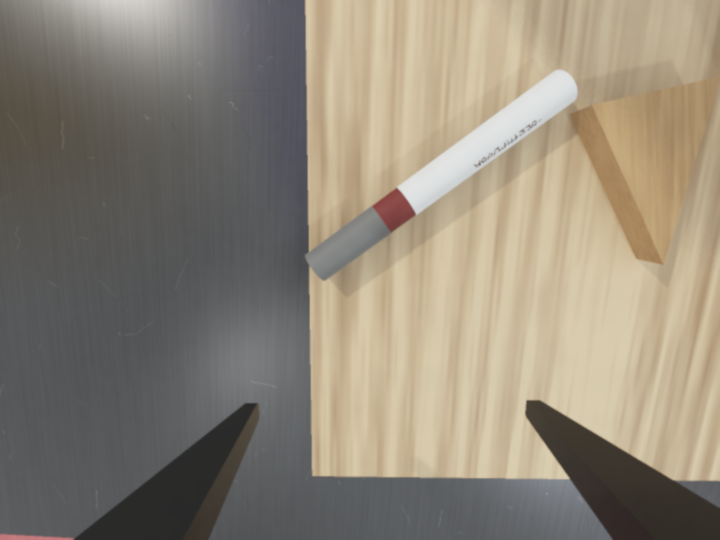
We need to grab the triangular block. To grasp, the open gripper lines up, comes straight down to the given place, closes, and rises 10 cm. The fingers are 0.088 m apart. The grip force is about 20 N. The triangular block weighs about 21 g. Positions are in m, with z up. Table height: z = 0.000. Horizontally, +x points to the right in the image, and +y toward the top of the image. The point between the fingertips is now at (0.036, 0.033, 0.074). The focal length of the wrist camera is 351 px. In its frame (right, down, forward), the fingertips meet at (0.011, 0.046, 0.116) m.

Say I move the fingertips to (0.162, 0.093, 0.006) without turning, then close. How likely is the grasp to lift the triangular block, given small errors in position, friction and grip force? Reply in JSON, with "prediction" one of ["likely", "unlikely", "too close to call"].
{"prediction": "likely"}

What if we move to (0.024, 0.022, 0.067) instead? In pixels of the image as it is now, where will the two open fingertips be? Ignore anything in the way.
(232, 424) and (480, 421)

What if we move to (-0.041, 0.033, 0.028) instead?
(117, 351) and (310, 349)

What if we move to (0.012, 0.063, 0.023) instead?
(232, 284) and (425, 282)
